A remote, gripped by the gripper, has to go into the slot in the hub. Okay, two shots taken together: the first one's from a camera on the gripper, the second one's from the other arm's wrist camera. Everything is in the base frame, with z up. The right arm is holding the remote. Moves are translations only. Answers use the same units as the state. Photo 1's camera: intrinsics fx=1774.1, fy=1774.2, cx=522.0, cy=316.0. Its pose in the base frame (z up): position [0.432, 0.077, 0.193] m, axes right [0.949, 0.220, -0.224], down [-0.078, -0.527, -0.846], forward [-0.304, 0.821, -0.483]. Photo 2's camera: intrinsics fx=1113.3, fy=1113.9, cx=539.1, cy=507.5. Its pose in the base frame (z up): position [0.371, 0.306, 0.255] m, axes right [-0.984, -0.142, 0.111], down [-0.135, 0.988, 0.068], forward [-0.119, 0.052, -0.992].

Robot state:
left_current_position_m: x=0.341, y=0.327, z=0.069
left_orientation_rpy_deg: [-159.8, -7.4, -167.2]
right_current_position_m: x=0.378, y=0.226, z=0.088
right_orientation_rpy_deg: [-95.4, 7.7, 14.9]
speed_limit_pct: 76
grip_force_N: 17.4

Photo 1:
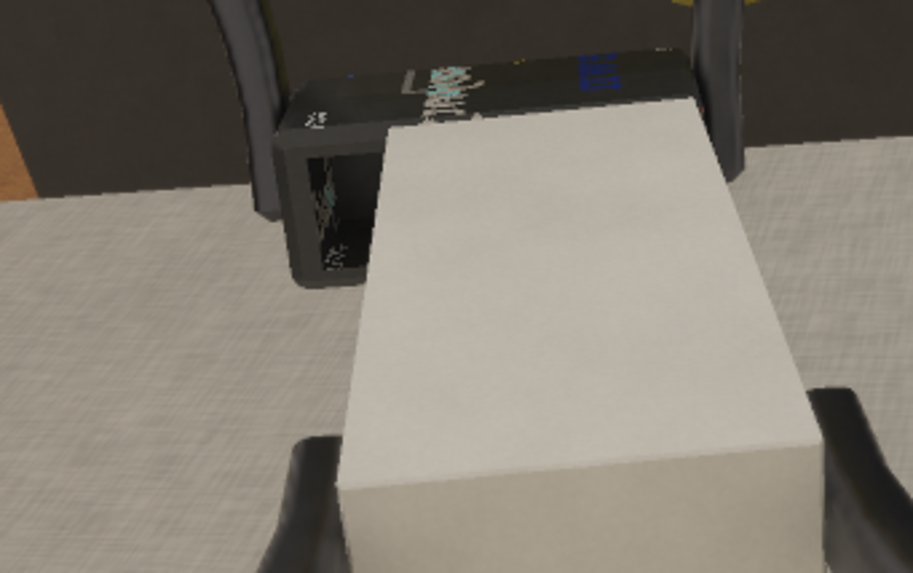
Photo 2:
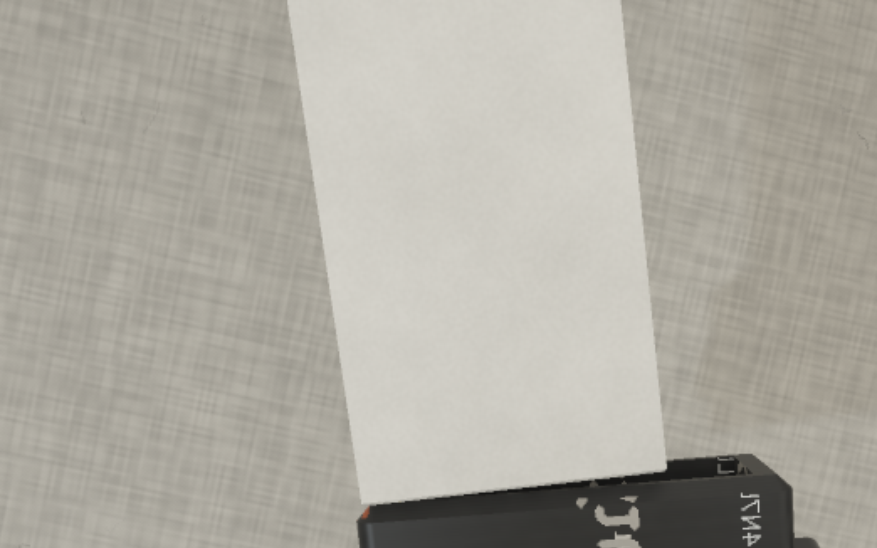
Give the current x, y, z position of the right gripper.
x=0.378, y=0.226, z=0.088
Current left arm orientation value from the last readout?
[-159.8, -7.4, -167.2]
